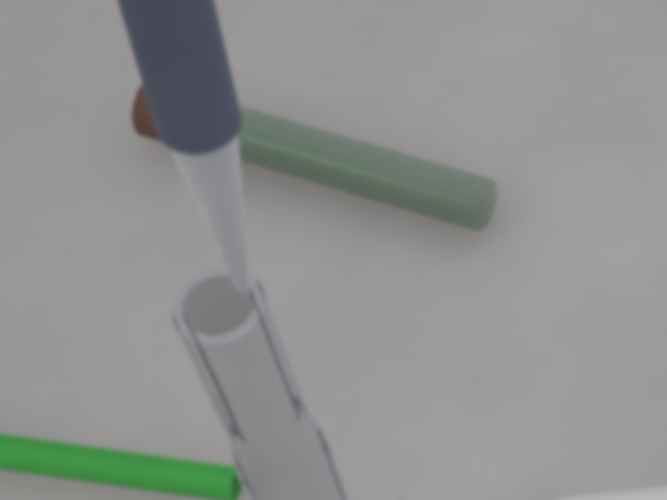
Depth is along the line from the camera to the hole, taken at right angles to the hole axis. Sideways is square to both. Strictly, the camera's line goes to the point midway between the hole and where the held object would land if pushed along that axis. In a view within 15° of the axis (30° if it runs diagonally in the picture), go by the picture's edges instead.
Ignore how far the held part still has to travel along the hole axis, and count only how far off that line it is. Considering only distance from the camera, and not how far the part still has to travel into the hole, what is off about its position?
It is too far from the camera
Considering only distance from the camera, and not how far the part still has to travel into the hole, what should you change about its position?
Move it closer to the camera
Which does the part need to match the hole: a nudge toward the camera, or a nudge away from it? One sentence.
It needs a nudge toward the camera.
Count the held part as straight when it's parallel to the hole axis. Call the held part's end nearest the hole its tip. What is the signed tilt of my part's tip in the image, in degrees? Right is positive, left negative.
-4°
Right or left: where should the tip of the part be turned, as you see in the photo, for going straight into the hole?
right
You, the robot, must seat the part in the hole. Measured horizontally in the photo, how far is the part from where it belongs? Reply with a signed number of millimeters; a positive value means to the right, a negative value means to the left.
+5.0 mm
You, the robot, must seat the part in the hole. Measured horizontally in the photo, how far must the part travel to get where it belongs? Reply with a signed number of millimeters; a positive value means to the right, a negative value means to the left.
-5.0 mm
